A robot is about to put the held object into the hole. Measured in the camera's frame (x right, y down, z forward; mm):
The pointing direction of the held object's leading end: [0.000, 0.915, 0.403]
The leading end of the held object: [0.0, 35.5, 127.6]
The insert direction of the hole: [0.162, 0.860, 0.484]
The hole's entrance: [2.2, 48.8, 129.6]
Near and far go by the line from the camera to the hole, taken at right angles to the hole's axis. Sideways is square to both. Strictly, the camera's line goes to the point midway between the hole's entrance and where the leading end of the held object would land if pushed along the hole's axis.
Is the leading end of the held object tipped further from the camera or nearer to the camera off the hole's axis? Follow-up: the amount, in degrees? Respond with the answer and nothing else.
Nearer, 4°
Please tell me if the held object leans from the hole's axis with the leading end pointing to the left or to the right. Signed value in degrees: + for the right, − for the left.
-10
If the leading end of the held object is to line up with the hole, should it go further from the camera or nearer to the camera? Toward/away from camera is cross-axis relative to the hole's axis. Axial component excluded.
Nearer
